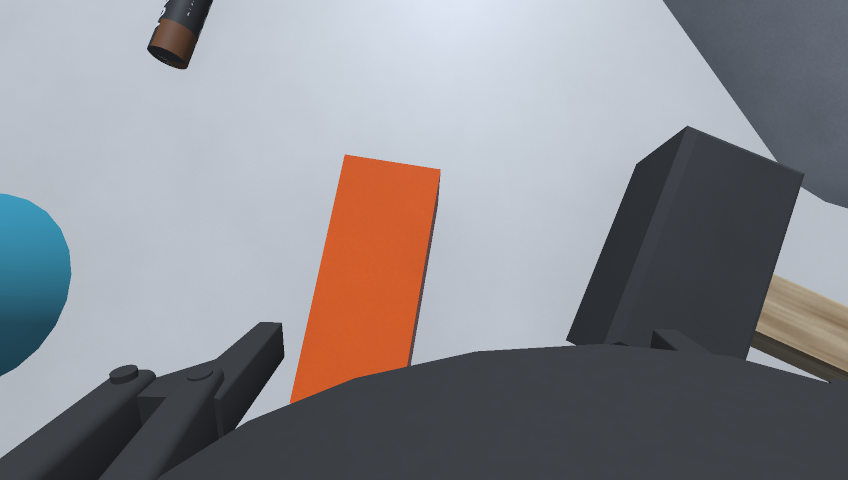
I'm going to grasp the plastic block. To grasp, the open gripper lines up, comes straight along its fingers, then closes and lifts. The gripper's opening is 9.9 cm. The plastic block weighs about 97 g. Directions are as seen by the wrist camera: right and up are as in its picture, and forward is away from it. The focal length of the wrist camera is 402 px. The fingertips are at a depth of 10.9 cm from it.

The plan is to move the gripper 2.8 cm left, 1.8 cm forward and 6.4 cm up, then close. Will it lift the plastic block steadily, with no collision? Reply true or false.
false

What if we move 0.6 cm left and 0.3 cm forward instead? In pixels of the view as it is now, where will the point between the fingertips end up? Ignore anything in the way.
(443, 341)

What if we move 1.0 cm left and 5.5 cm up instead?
(427, 141)

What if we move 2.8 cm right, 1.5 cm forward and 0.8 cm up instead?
(552, 304)

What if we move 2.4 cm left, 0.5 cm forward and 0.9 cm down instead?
(380, 369)

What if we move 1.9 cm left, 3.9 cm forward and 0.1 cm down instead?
(402, 319)

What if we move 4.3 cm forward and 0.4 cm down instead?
(453, 326)

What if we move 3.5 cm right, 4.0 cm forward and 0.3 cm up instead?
(548, 308)
